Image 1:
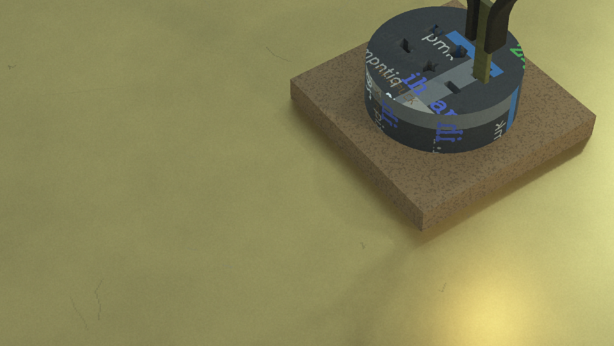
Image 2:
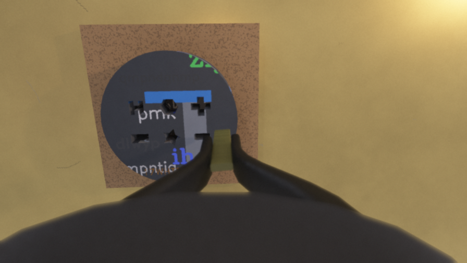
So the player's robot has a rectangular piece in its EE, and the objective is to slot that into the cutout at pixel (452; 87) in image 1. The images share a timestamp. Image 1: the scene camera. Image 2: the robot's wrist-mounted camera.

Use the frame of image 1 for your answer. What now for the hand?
Turn the rectangular piece 3° clockwise, as seen from its rear end. Move the rectangular piece 11.7 mm left and 4.0 mm to the far side. Then slide it straight in.
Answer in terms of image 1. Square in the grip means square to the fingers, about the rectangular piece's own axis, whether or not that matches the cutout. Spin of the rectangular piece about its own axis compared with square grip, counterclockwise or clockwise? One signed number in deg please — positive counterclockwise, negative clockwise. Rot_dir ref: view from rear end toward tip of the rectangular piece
0
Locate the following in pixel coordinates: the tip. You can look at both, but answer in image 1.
(480, 78)
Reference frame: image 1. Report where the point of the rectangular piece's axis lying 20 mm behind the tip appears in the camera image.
(484, 43)
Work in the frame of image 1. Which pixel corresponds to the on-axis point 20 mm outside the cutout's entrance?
(456, 54)
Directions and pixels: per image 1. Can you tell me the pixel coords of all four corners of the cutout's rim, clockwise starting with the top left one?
(443, 83), (449, 80), (462, 91), (455, 94)
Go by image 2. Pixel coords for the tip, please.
(222, 132)
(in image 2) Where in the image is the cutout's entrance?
(202, 136)
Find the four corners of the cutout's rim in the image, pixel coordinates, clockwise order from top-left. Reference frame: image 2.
(194, 133), (210, 133), (210, 139), (194, 140)
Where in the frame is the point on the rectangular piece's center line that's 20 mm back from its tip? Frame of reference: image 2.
(222, 145)
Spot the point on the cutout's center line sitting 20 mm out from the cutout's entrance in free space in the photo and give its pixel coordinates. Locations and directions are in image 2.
(199, 149)
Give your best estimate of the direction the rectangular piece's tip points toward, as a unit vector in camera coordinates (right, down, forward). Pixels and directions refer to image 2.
[-0.03, -0.29, 0.96]
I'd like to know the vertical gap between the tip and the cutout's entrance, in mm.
11.3
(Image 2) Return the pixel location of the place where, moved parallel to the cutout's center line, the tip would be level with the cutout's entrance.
(222, 126)
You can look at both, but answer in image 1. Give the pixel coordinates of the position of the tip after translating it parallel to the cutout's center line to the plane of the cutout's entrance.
(478, 96)
